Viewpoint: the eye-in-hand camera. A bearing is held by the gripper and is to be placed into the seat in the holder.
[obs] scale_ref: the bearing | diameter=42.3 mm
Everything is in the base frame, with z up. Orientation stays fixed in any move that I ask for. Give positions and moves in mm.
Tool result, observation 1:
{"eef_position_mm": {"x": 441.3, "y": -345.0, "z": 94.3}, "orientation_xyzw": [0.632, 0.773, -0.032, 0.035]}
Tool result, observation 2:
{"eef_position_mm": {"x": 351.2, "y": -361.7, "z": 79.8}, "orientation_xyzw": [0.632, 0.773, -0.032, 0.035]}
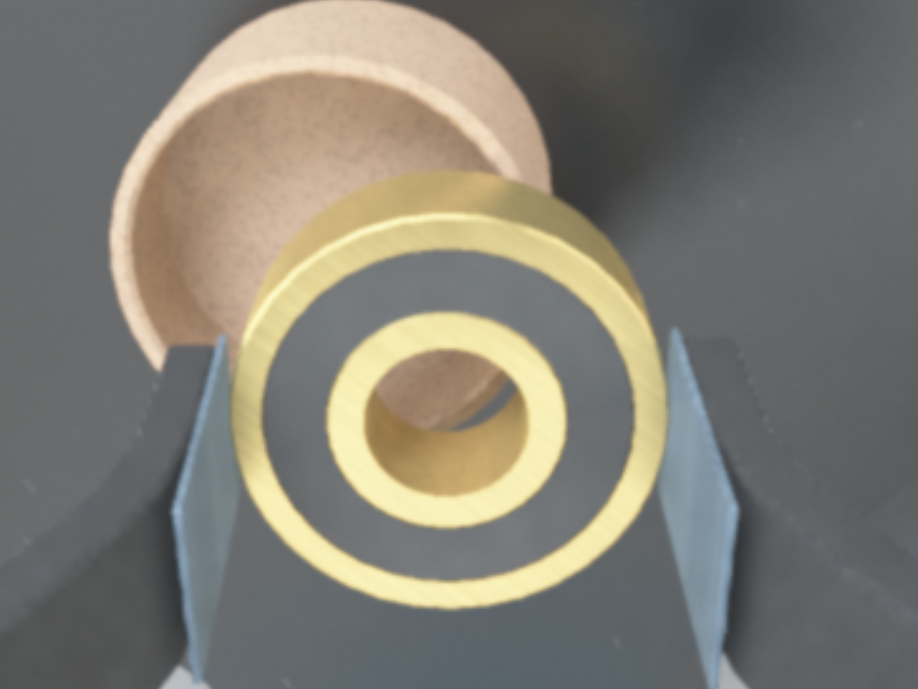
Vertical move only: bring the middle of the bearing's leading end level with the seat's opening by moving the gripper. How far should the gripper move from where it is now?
{"x": 0.0, "y": 0.0, "z": -4.8}
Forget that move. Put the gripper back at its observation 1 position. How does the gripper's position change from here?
{"x": 90.1, "y": 16.7, "z": 14.5}
